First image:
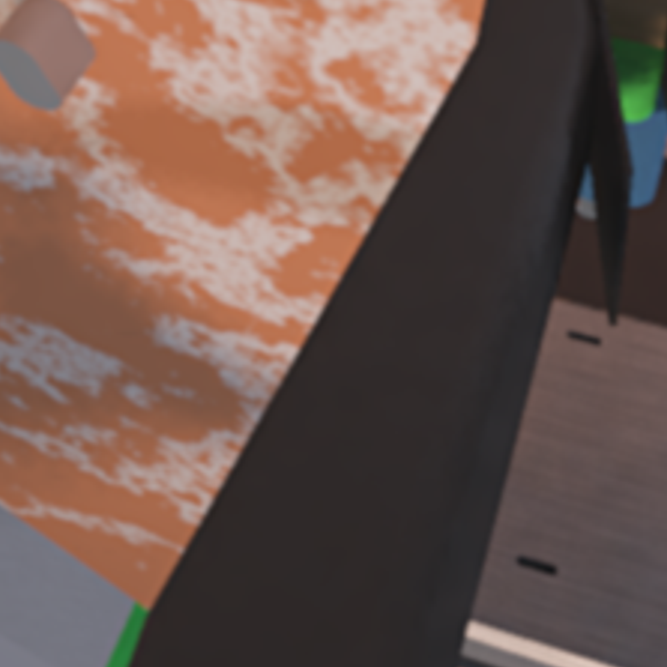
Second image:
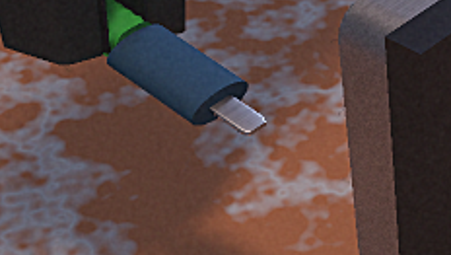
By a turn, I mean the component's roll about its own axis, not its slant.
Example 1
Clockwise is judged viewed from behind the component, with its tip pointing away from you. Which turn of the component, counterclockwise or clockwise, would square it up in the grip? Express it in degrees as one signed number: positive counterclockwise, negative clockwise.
+16

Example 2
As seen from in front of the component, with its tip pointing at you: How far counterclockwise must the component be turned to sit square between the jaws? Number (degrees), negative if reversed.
-16
